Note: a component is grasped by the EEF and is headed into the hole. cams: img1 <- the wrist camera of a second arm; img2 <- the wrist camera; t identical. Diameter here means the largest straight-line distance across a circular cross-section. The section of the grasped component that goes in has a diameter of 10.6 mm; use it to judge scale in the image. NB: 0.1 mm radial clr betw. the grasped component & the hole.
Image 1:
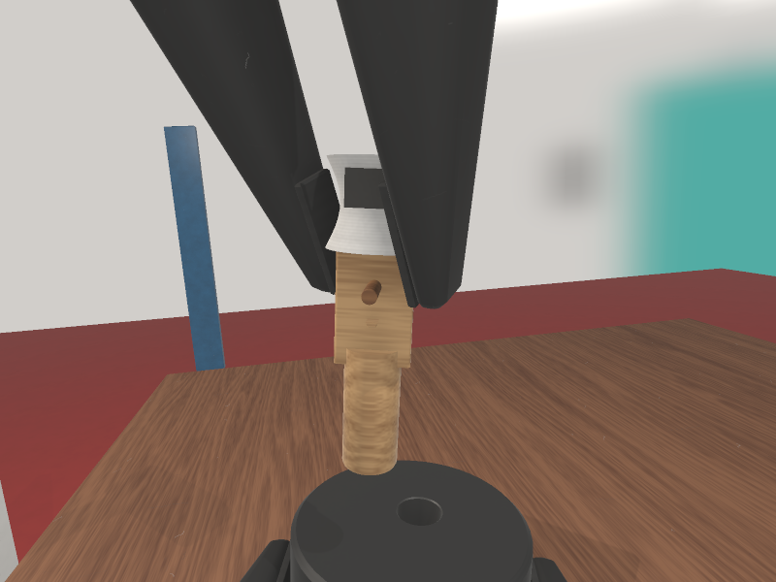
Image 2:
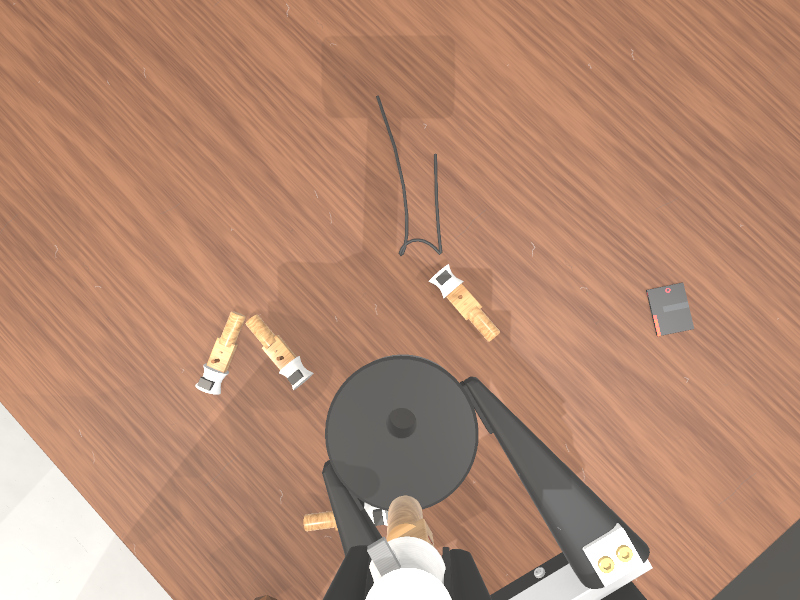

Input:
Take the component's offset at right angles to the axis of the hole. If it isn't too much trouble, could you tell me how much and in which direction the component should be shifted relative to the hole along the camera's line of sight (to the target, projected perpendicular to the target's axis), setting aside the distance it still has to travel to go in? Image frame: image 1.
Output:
20.8 mm away from the camera

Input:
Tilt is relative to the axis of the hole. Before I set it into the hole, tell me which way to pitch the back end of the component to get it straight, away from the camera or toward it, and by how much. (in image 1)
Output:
Away from the camera by 1.9°

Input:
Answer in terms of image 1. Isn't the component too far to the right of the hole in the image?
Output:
No
